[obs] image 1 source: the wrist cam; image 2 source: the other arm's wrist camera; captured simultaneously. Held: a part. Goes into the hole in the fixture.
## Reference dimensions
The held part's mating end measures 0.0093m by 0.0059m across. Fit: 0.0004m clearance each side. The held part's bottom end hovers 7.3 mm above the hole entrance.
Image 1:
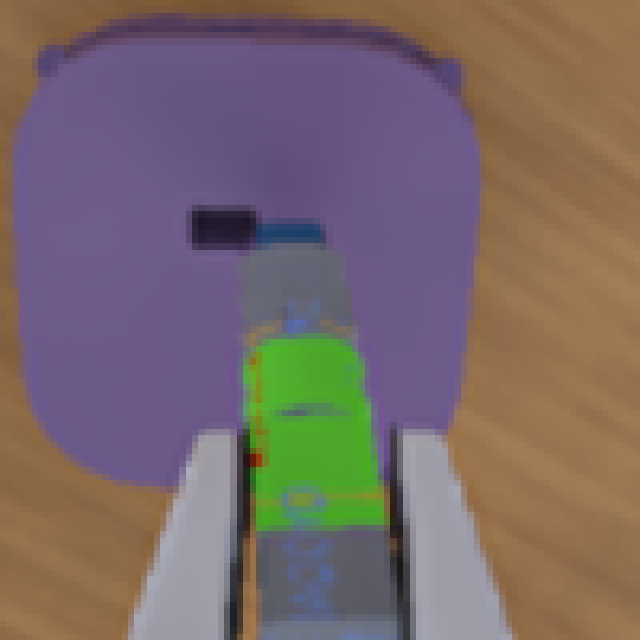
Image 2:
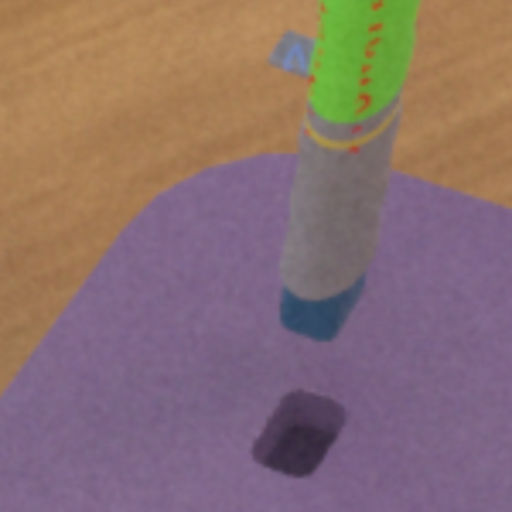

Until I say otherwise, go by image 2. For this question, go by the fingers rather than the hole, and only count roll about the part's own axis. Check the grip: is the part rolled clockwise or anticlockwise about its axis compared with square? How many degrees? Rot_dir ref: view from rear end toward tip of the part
0 degrees
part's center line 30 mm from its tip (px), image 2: [360, 66]
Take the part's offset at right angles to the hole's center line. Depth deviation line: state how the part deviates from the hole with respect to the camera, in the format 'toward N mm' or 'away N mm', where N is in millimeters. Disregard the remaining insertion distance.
away 9.4 mm
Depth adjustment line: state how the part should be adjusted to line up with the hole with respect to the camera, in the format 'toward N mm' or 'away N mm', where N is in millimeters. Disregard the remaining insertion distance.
toward 9.4 mm
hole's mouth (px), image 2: [299, 431]
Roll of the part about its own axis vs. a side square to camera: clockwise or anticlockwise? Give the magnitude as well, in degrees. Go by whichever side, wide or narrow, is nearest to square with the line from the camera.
clockwise, 16 degrees
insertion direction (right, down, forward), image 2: [-0.02, 0.72, 0.69]
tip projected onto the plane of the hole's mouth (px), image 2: [321, 356]
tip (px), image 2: [321, 305]
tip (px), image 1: [289, 239]
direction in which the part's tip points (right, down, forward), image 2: [-0.14, 0.74, 0.66]
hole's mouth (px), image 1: [223, 229]
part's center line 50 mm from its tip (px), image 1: [313, 472]
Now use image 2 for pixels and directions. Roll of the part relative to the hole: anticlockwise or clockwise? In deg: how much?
anticlockwise, 2 degrees
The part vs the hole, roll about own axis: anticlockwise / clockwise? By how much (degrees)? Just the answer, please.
anticlockwise, 2 degrees
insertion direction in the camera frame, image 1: [0.00, -0.51, 0.86]
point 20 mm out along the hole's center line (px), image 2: [299, 286]
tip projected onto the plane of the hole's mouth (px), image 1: [290, 217]
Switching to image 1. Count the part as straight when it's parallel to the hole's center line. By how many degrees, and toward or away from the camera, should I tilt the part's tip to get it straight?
5 degrees, away from the camera.
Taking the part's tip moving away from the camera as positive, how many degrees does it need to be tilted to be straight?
5°
